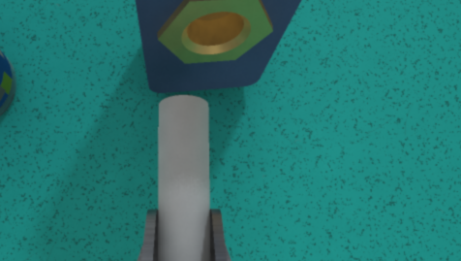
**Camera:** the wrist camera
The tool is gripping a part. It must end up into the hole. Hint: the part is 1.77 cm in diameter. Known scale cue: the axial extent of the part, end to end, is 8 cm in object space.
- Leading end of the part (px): (183, 106)
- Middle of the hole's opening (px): (215, 35)
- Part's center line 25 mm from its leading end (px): (183, 175)
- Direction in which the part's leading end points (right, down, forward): [0.00, -0.99, 0.12]
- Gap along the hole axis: 1.73 cm
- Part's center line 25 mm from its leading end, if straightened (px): (190, 175)
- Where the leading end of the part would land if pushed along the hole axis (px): (178, 59)

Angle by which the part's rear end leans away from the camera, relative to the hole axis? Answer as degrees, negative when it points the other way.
-1

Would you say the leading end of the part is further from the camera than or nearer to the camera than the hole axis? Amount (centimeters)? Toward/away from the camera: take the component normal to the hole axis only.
1.17 cm further

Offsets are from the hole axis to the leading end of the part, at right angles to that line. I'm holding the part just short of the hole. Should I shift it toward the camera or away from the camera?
I should shift it toward the camera.

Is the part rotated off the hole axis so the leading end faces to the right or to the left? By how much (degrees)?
5 degrees right

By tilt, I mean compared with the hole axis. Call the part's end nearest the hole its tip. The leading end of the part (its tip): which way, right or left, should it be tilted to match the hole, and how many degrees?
Left, 5°
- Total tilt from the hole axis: 5 degrees
